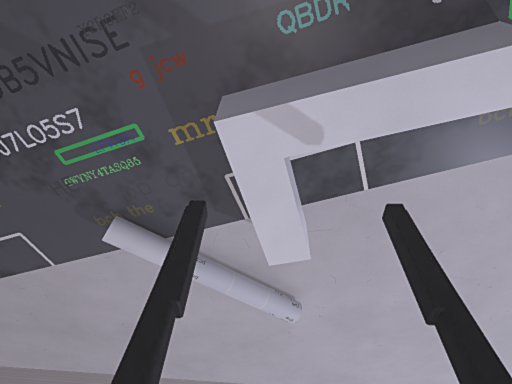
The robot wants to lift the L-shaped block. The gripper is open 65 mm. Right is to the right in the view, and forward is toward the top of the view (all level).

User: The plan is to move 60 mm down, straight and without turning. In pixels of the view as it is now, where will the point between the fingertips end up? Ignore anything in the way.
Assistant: [287, 135]

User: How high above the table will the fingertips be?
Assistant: -8 mm

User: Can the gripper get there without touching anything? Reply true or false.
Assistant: false

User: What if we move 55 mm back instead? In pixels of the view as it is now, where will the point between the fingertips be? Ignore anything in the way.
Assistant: [286, 299]

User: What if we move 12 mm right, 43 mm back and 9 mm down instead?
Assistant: [312, 266]

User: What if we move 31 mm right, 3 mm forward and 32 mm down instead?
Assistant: [360, 158]

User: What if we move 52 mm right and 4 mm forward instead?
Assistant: [441, 204]

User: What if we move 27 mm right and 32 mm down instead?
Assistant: [350, 165]

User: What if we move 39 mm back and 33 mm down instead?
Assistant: [285, 226]

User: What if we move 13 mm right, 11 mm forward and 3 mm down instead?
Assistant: [333, 180]

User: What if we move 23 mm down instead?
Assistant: [291, 175]
